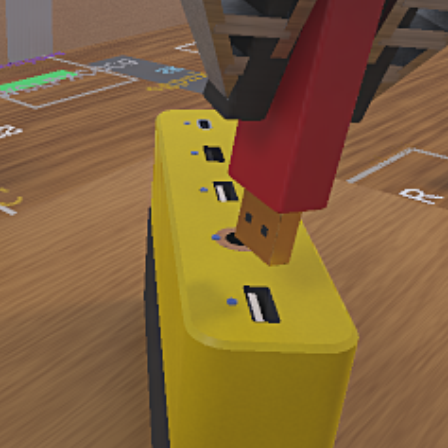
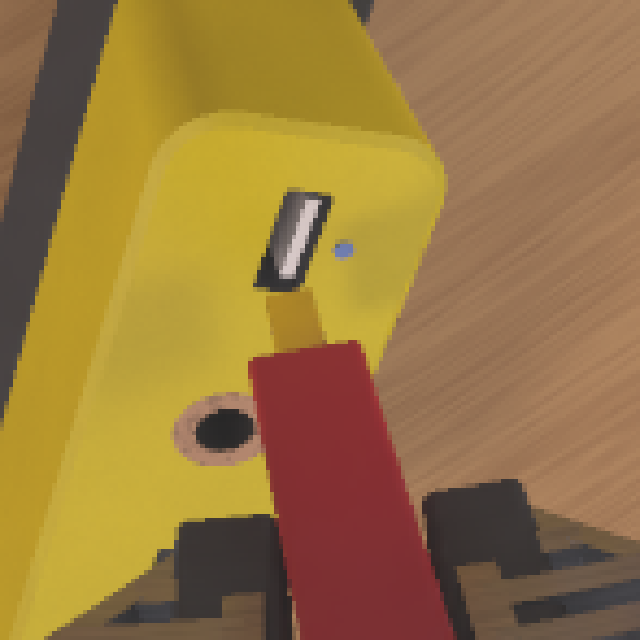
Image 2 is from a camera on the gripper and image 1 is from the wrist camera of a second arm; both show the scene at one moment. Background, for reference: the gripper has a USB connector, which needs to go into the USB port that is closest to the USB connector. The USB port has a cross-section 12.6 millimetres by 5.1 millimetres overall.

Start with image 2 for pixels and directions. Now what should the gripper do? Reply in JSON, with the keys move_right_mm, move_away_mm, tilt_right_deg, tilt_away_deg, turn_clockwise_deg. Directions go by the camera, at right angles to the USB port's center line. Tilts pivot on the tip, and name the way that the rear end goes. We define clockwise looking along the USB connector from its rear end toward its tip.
{"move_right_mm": 2.9, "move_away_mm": -5.0, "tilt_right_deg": 3, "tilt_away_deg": 3, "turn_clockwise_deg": 23}
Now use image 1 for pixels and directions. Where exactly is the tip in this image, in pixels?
(260, 249)
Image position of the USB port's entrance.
(261, 303)
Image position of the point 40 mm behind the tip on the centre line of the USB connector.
(312, 32)
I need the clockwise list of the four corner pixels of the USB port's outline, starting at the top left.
(242, 285), (268, 286), (281, 323), (252, 322)
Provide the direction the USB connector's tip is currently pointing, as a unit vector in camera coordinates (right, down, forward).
[-0.05, 0.87, 0.50]
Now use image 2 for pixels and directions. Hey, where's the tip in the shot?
(295, 338)
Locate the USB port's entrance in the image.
(292, 242)
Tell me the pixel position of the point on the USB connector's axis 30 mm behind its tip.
(349, 557)
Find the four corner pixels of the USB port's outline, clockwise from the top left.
(286, 188), (335, 194), (299, 294), (251, 288)
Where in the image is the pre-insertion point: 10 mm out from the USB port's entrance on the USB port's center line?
(315, 302)
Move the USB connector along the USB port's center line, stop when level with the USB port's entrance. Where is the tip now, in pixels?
(278, 288)
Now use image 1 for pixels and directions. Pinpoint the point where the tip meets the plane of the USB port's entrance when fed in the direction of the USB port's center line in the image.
(255, 287)
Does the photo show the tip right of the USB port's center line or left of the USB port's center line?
left
